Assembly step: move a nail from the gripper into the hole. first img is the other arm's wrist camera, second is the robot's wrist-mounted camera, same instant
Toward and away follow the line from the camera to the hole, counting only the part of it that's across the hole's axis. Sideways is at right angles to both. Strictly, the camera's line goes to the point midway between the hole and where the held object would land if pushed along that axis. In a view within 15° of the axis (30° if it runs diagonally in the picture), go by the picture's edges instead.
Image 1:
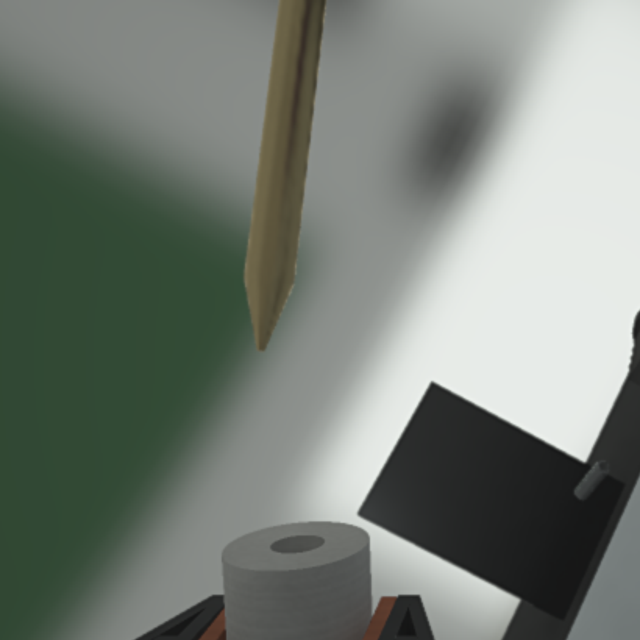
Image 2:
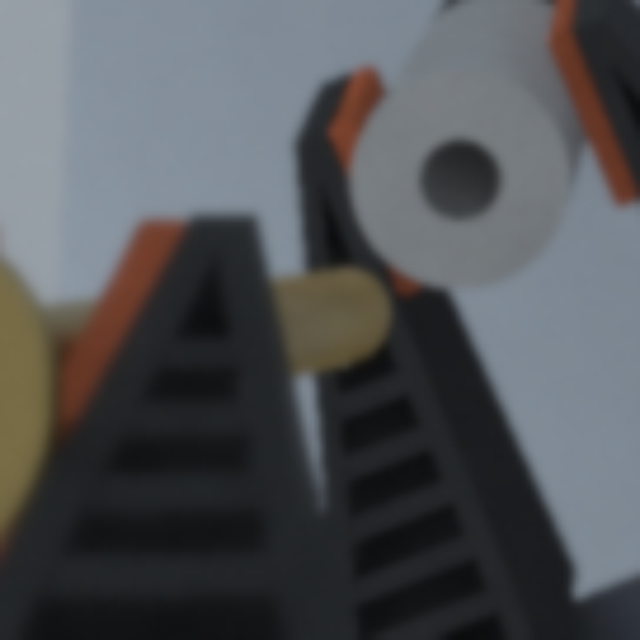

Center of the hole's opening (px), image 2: [460, 180]
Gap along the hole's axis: 22.6 mm
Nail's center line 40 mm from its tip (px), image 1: [299, 28]
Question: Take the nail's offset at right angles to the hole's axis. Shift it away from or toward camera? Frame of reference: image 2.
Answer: Toward
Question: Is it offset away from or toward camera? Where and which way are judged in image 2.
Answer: Away
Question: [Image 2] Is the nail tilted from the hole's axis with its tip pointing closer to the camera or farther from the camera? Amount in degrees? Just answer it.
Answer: Farther, 14.1°
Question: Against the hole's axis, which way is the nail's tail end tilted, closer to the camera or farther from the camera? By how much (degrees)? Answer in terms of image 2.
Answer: Closer, 14.1°
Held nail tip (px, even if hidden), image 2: [375, 309]
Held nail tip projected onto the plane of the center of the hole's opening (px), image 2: [427, 202]
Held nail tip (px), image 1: [260, 351]
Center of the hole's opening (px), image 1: [297, 543]
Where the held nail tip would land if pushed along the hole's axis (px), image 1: [270, 546]
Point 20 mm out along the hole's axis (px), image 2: [419, 269]
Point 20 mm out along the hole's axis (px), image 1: [289, 373]
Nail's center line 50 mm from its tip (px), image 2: [125, 359]
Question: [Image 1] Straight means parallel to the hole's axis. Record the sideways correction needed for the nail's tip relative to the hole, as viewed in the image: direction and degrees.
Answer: Right, 8.8°
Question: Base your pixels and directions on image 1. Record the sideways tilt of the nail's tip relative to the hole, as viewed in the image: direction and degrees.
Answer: Left, 8.8°
